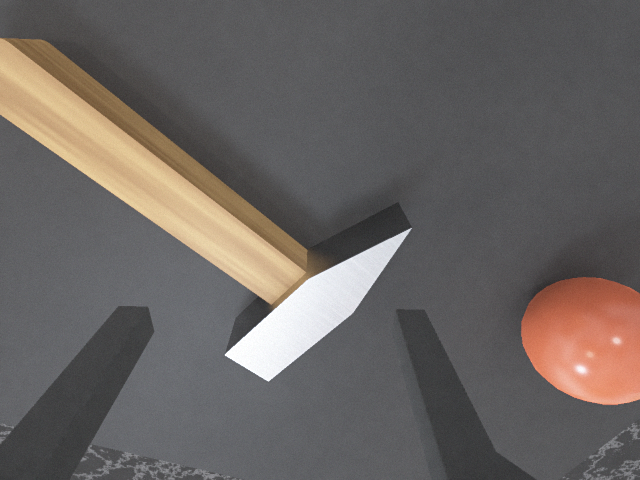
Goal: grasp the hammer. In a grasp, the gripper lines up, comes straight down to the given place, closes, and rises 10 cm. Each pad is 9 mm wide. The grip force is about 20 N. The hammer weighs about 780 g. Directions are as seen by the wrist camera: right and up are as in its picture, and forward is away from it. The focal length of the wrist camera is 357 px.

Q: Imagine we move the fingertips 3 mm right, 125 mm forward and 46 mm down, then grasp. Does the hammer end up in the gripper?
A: No.
